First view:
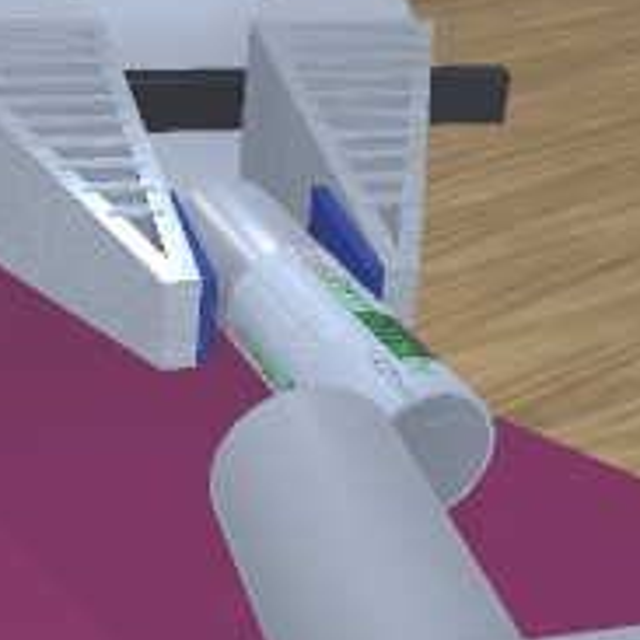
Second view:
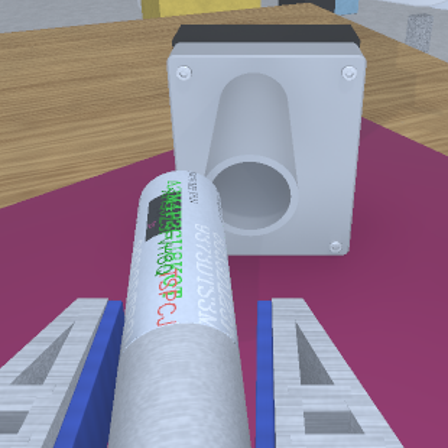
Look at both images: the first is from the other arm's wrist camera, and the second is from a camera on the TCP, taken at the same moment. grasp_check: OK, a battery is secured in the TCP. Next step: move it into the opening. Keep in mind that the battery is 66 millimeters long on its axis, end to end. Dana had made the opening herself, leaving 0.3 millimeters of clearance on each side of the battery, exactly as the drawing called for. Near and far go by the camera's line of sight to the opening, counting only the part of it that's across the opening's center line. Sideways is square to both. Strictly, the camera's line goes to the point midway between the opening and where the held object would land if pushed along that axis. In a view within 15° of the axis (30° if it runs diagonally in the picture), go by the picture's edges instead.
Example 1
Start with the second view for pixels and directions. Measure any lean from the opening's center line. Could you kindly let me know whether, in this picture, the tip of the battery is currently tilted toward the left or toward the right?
The tip is tilted toward the left.
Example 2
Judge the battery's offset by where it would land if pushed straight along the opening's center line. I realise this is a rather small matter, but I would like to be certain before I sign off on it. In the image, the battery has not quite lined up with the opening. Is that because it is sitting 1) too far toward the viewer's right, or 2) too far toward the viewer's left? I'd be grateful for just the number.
2
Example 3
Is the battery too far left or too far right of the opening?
left
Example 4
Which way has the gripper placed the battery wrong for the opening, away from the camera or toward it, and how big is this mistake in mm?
Away from the camera, 3.4 mm.
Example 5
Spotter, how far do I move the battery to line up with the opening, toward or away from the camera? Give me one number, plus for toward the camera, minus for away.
+3.4 mm
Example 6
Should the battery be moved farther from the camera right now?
No
